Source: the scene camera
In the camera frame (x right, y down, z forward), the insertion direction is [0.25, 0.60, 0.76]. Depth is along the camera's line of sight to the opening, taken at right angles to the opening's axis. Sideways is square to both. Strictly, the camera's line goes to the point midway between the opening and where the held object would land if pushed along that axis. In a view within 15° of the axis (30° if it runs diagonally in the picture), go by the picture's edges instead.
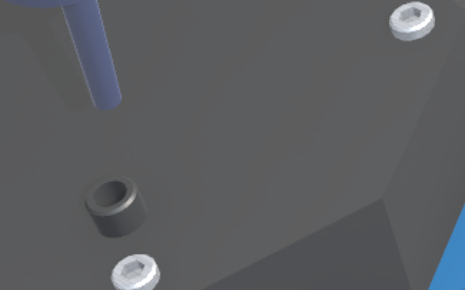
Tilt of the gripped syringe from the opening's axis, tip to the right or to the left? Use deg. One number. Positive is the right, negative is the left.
-6.7

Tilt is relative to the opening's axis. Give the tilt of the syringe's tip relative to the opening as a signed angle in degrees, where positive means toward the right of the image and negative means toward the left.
-6.7°

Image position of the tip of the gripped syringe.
(107, 100)

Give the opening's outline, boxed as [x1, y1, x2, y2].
[92, 180, 126, 206]

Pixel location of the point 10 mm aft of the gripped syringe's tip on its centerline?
(89, 39)

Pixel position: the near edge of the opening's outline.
(114, 204)

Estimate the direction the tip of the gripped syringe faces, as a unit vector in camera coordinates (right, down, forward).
[0.13, 0.61, 0.78]

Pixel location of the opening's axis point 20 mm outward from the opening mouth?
(55, 82)

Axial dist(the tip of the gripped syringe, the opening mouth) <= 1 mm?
No

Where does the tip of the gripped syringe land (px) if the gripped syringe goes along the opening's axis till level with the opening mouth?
(144, 179)

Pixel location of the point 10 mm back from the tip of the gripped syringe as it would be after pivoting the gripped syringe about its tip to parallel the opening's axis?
(80, 40)
